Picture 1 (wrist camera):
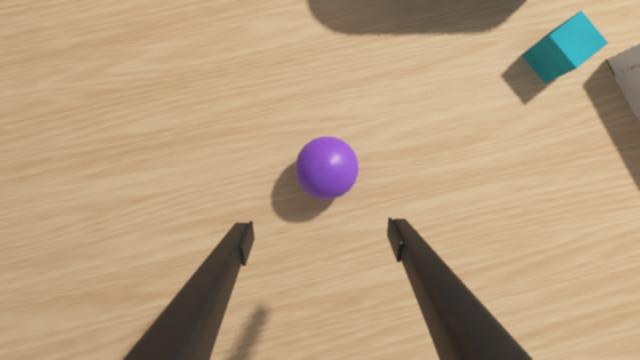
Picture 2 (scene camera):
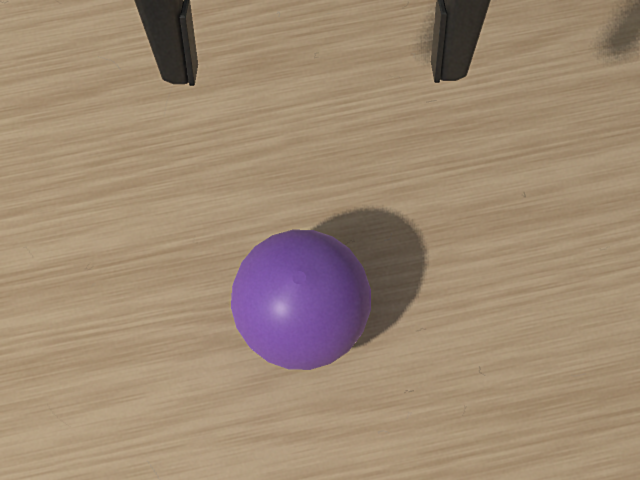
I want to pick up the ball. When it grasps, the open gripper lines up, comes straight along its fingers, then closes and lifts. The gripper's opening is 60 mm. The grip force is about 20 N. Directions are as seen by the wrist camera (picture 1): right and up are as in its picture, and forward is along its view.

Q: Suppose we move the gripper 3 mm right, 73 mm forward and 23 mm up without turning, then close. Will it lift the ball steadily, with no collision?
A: No

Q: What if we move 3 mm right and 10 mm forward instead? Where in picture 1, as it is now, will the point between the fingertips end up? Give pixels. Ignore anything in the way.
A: [326, 224]

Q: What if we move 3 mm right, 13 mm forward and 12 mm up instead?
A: [325, 199]
